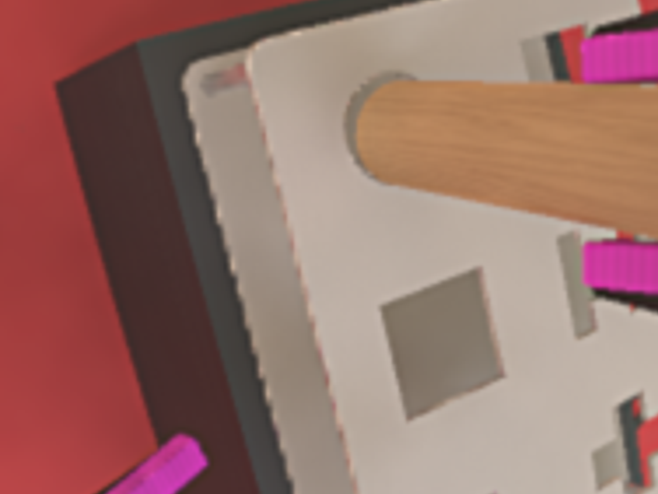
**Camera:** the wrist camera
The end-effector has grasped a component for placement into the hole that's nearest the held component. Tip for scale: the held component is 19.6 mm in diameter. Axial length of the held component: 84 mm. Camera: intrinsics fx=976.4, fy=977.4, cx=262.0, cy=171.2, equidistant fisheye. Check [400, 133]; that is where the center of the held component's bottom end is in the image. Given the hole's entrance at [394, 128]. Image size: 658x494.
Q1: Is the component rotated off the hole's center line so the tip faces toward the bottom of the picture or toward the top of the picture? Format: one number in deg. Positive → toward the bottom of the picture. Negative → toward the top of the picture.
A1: -5.1
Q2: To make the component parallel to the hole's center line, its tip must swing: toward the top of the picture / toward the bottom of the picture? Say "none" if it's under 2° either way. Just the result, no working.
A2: Down
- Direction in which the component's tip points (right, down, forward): [-0.38, -0.09, 0.92]
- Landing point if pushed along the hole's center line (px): [394, 133]
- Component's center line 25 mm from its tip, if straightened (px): [476, 127]
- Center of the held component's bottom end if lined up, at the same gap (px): [400, 127]
